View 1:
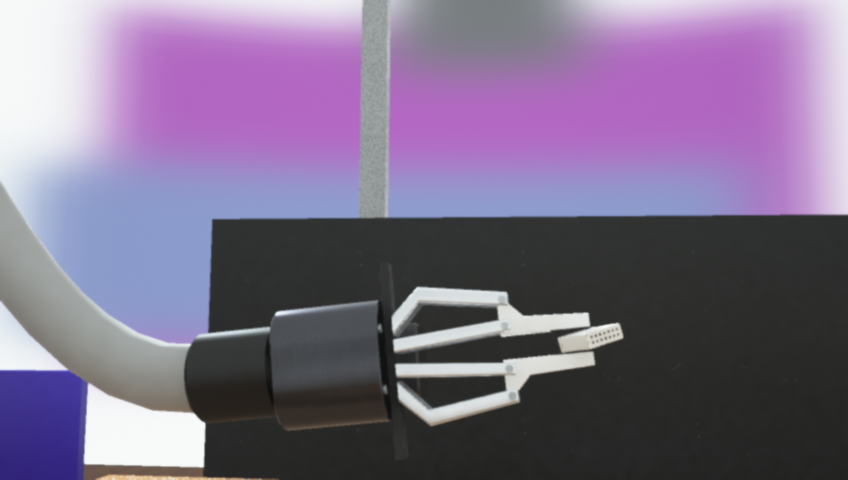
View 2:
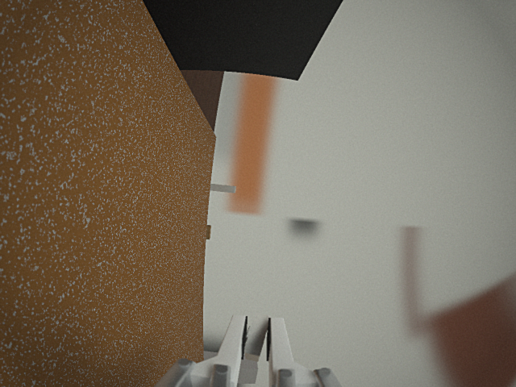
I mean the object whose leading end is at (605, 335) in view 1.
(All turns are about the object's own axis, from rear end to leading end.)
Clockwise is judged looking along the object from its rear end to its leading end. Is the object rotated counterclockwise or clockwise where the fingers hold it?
Clockwise
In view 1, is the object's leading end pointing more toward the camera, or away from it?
Toward
